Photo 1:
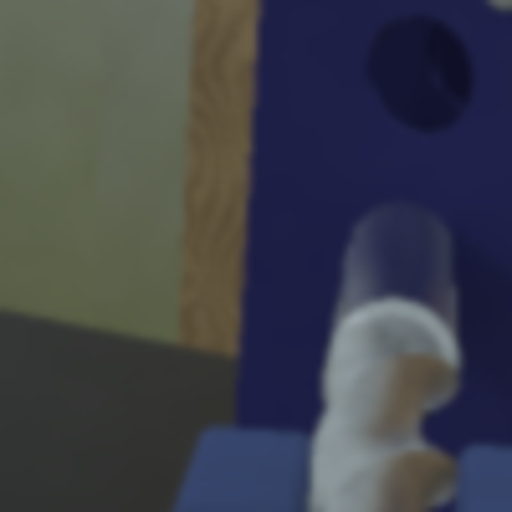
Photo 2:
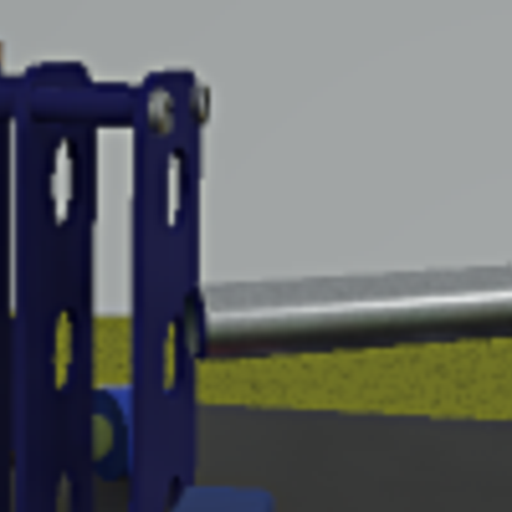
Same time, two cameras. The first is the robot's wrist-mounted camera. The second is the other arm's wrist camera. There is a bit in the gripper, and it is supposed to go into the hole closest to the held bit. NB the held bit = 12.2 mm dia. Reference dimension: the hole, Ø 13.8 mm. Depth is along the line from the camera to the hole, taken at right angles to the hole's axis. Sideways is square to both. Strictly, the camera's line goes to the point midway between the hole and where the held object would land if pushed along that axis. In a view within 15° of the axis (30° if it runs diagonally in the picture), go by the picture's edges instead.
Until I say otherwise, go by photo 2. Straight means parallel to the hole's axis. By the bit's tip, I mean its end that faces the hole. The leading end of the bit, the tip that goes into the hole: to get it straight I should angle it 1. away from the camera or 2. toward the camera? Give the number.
1
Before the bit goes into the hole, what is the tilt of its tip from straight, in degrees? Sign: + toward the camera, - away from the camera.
+24°
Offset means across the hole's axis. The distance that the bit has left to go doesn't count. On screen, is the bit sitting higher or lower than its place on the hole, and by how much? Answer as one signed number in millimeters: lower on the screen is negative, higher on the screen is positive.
+5 mm
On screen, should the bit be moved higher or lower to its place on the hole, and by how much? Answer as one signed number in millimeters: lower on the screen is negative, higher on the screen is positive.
-5 mm
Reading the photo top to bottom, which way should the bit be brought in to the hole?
Toward the bottom
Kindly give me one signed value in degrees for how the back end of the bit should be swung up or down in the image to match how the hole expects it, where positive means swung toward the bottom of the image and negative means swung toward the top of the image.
+8°
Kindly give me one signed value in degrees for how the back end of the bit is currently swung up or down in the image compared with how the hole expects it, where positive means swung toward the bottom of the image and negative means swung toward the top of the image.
-8°
